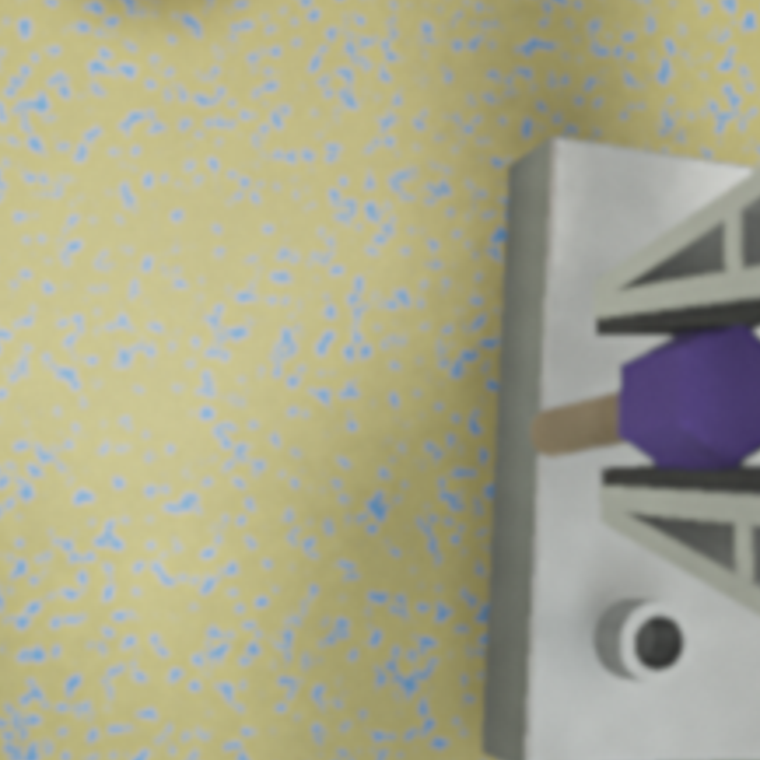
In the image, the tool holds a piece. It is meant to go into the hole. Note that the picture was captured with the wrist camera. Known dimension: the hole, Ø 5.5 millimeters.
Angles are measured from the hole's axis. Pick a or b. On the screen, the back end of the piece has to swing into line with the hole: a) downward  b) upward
a
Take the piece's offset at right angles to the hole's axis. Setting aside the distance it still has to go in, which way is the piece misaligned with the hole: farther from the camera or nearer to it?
Nearer
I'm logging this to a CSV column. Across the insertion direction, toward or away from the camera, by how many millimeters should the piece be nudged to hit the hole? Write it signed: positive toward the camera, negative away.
-12.1
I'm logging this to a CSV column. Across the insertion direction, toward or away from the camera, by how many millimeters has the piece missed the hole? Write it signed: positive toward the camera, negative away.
12.1
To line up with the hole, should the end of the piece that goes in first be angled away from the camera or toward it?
away
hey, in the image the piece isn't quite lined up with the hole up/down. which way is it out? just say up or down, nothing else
up
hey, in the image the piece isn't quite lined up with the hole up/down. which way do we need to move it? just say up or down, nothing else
down
